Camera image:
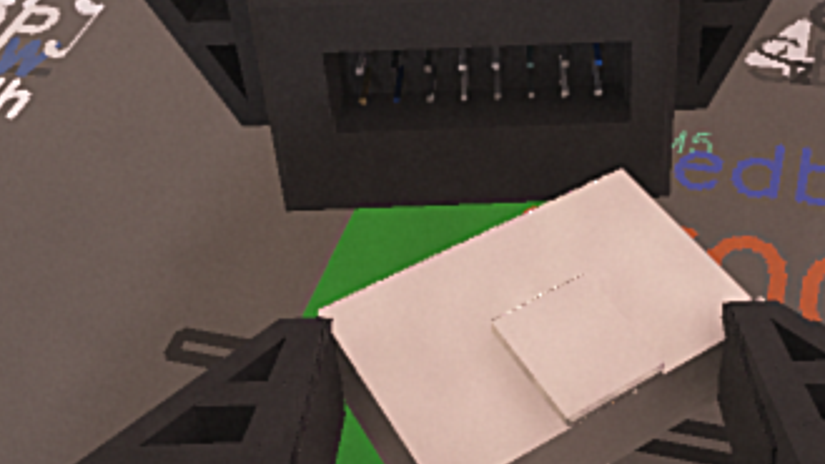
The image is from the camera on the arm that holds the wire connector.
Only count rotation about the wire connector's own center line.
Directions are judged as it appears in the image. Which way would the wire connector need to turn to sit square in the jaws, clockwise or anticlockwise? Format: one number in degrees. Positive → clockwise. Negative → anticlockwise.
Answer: -4

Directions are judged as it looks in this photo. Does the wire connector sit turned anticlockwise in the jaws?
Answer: no

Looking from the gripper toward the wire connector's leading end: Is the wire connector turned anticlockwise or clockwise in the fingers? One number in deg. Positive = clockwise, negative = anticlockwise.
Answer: +4

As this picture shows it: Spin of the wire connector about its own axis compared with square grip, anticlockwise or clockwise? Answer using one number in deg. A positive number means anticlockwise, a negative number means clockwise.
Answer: -4
